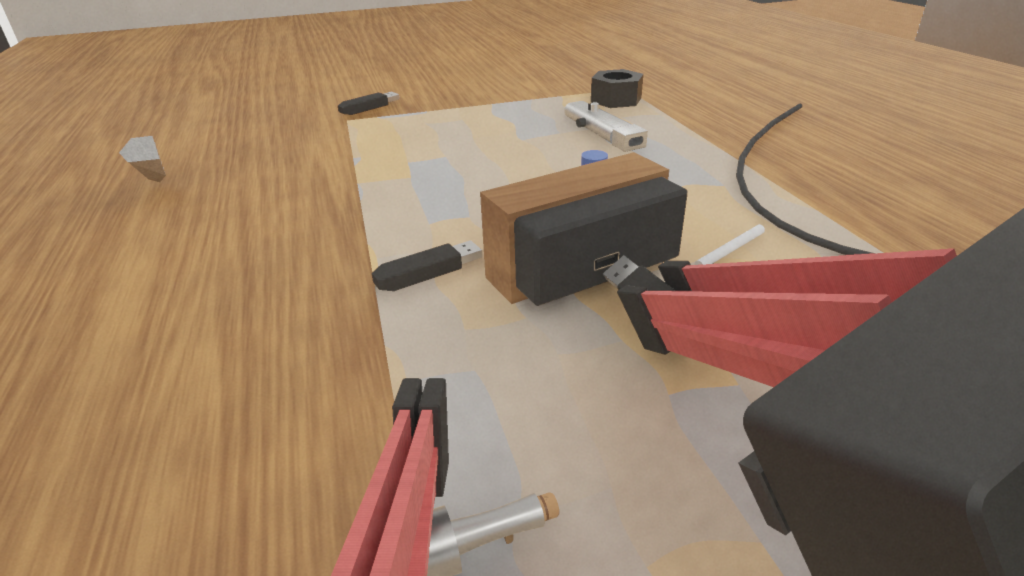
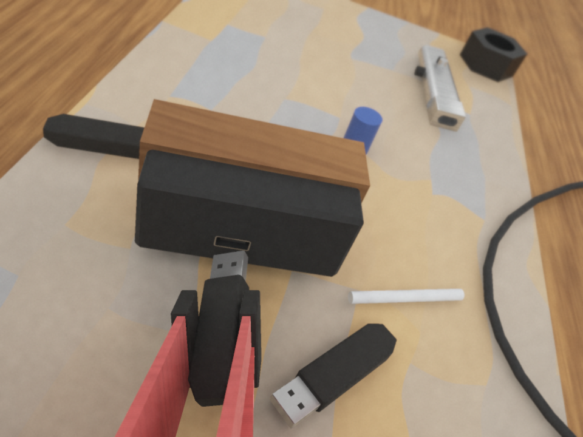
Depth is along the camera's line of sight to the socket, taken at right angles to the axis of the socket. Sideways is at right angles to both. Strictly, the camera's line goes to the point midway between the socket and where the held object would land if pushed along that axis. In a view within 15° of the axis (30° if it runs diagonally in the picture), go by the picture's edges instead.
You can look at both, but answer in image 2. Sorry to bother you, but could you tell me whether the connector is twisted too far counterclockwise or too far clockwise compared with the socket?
Counterclockwise

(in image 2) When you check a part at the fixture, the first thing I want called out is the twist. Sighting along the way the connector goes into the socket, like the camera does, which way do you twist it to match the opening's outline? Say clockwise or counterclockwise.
clockwise

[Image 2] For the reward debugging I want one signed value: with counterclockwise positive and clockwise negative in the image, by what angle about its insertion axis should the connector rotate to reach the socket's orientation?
-30°

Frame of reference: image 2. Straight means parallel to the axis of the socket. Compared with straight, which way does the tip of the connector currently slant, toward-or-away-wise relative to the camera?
Toward the camera

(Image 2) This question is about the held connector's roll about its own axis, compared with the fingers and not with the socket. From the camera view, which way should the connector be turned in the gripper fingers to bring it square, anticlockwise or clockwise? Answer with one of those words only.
clockwise

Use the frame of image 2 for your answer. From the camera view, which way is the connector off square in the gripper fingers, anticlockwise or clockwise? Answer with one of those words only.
anticlockwise
